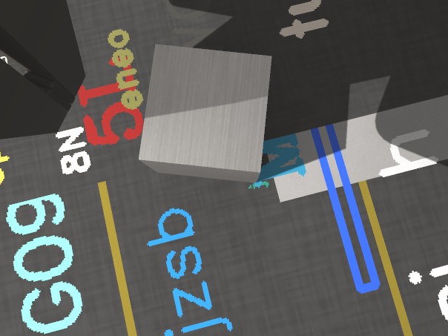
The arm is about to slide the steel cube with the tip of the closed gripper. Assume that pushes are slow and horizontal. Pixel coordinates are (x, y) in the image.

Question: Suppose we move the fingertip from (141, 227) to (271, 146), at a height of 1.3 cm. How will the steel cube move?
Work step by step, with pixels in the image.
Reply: In the image, it goes mostly right.
The center of mass is at (209, 119).
The push's line passes below the center of mass.
Pushing right, below the center of mass, turns it counterclockwise.
Answer: It slides, and turns counterclockwise by about 25° (seen from above).
